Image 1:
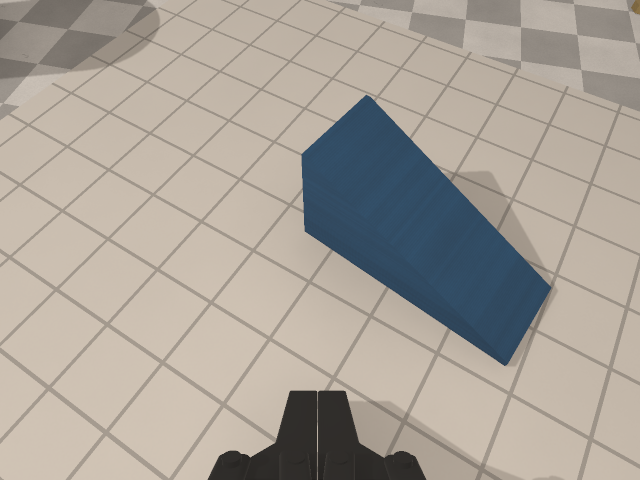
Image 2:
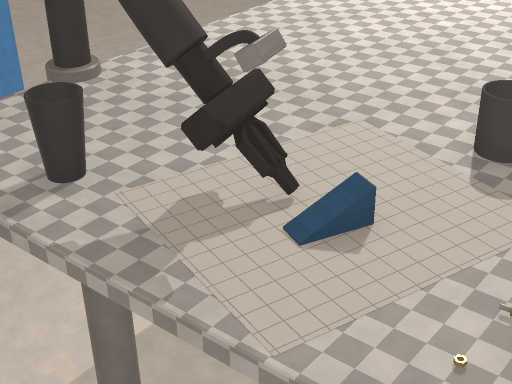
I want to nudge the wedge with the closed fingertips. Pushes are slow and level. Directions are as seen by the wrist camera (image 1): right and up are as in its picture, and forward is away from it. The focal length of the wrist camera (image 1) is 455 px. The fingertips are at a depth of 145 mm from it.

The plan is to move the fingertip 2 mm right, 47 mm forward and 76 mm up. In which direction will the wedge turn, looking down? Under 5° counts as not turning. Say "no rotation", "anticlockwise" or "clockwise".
clockwise
